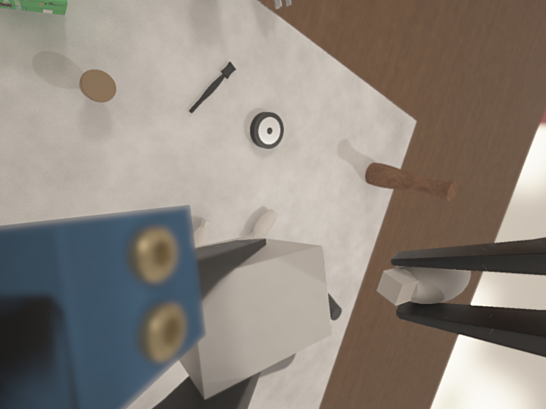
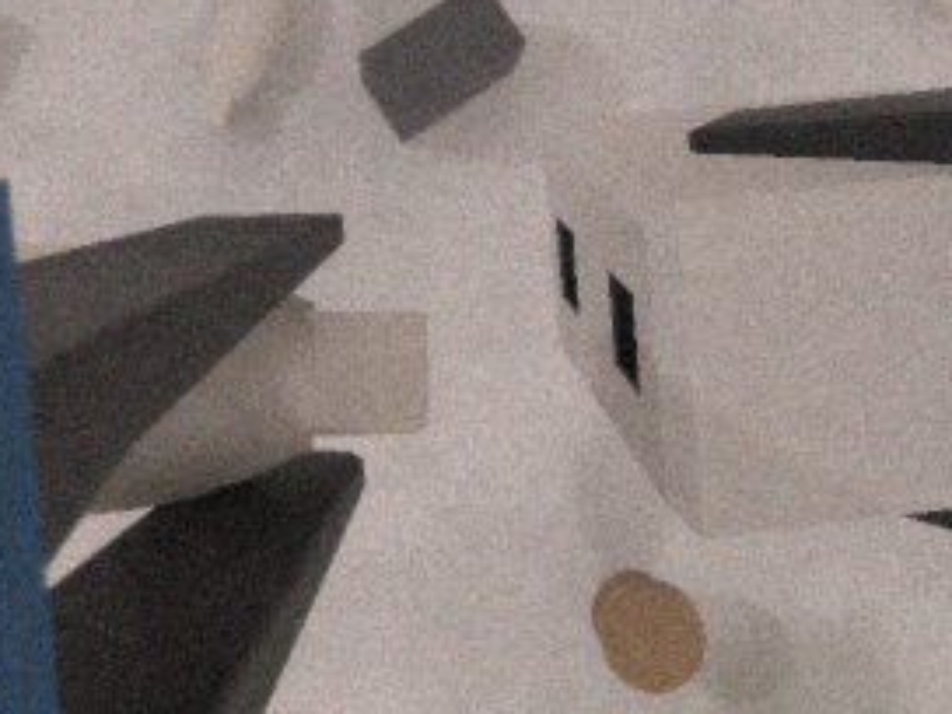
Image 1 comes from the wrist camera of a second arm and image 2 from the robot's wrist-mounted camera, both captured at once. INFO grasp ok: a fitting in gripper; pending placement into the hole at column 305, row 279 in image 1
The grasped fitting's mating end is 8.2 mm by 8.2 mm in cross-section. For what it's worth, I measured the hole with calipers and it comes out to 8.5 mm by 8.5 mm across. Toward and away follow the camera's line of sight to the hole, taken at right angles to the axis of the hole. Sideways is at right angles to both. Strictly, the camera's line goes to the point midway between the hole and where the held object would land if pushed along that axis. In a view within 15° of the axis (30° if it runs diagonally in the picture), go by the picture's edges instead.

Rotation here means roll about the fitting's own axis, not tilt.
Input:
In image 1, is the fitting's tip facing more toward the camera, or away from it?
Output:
Toward

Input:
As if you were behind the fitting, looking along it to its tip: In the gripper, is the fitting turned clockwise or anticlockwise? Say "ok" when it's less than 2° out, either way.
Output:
Anticlockwise

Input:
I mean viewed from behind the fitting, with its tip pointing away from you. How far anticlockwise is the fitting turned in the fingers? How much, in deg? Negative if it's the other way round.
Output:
24

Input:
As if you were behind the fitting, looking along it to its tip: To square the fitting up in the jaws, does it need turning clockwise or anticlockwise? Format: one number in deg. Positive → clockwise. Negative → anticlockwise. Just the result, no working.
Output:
24

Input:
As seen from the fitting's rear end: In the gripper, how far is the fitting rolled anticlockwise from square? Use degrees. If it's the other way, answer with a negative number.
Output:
24
